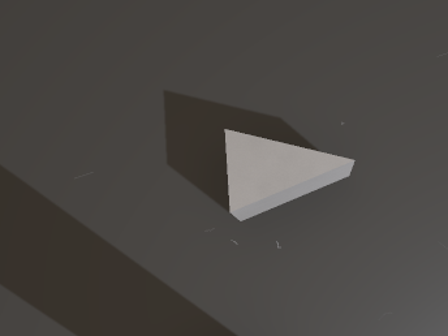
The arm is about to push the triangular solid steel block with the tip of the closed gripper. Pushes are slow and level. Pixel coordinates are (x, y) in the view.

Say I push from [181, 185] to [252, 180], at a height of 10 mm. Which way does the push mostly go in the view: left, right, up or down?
right

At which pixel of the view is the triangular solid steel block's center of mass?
[272, 174]

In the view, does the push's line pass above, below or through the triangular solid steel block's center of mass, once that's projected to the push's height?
Through it

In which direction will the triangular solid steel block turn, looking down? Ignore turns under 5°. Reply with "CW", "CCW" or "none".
none
